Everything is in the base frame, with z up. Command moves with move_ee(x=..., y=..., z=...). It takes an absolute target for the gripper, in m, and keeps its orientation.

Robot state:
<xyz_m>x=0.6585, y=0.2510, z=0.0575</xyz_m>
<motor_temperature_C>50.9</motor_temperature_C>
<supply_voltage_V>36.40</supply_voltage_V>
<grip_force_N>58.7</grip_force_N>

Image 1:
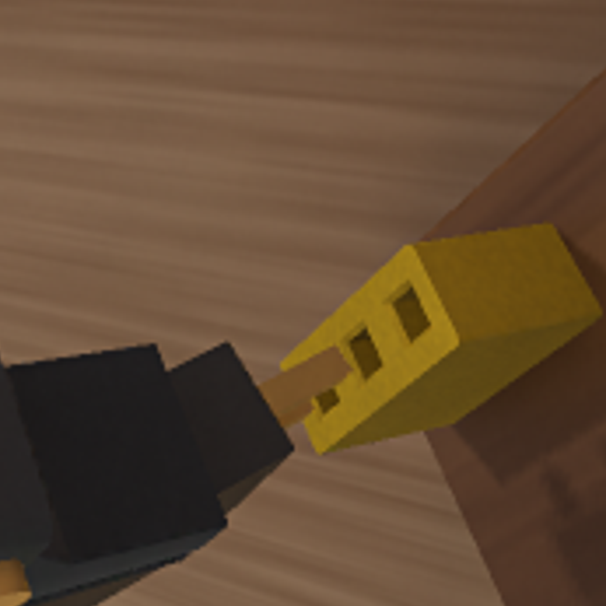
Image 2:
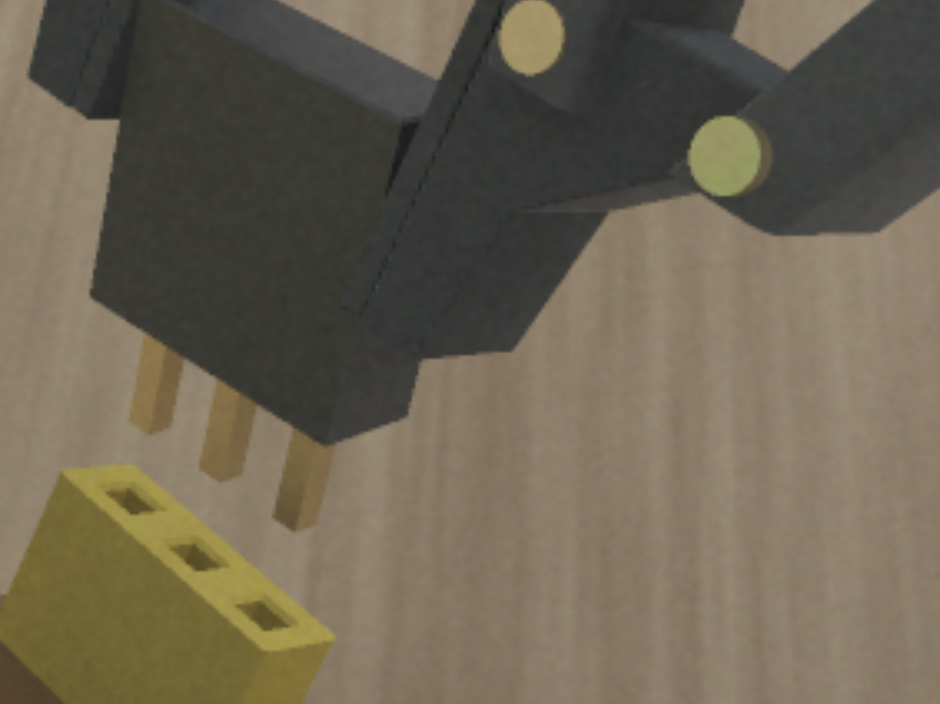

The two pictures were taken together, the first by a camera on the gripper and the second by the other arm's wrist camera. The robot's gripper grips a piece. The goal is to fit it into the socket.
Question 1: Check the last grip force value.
58.7 N

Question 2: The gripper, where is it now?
x=0.6585, y=0.2510, z=0.0575

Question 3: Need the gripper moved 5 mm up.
move_ee(x=0.6585, y=0.2510, z=0.0625)
